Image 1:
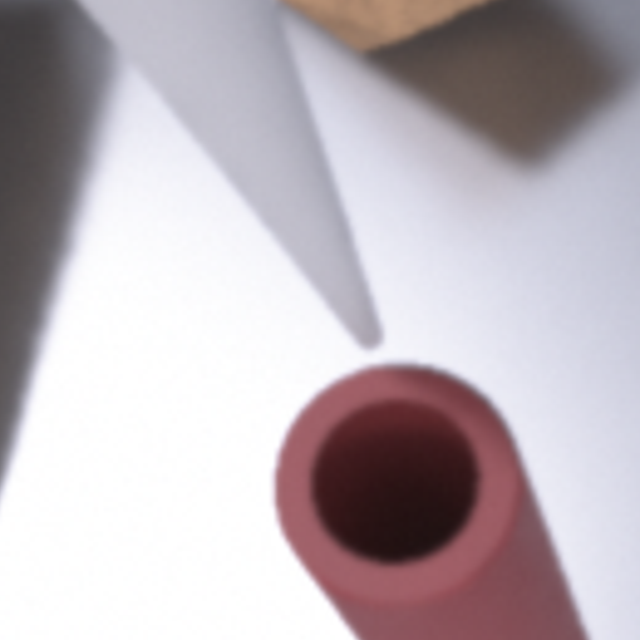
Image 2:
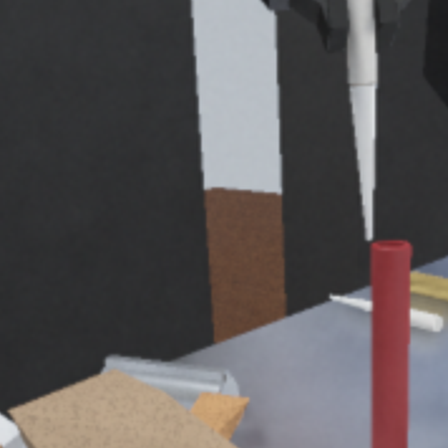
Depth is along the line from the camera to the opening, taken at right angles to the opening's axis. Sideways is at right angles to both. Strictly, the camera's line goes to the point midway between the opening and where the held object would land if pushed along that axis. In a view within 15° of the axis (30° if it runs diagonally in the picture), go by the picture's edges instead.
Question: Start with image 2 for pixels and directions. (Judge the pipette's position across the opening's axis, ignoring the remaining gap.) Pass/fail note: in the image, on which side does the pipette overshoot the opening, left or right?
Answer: Left
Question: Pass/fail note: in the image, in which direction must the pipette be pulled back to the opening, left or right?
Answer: Right
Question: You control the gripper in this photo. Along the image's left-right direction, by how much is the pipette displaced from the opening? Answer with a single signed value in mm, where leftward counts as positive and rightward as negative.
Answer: +8.0 mm
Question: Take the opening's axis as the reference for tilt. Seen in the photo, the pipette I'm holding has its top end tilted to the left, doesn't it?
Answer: Yes
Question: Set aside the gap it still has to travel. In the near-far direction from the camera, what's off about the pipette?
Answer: It's too far from the camera.
